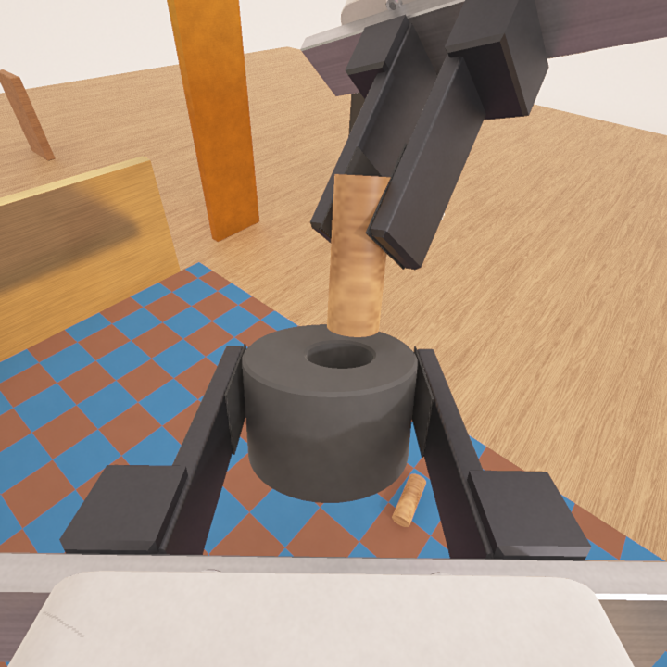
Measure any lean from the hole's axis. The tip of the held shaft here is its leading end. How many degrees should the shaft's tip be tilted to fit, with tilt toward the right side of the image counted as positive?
2°

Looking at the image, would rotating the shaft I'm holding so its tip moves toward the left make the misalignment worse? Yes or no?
Yes

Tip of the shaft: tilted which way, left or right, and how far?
2° to the left

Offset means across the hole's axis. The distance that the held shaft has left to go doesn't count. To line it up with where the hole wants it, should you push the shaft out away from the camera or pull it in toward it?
Pull in

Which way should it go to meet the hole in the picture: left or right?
Left
